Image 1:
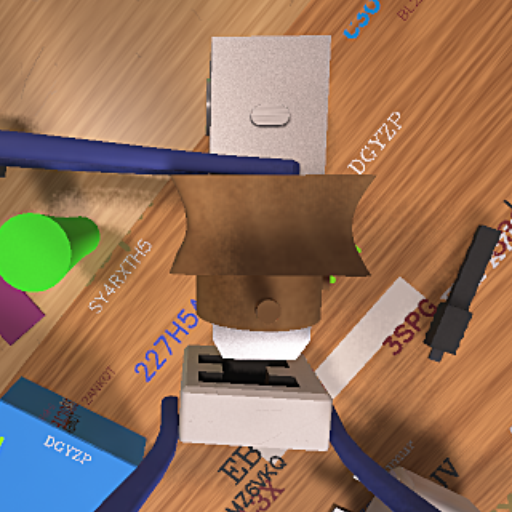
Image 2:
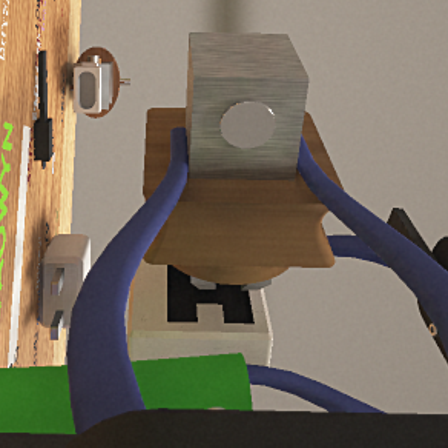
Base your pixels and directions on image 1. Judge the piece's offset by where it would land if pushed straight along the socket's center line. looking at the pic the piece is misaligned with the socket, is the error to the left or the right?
to the right
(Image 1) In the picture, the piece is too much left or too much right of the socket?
Too much right
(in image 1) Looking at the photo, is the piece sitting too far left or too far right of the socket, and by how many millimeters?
Too far right, 2.8 mm
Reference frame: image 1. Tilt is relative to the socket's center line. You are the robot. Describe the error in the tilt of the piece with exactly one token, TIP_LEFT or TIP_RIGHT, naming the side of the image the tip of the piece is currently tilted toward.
TIP_RIGHT
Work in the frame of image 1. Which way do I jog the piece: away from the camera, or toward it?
away
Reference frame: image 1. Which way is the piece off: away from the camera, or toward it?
toward
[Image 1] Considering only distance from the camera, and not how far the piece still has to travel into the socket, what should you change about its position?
Move it farther from the camera
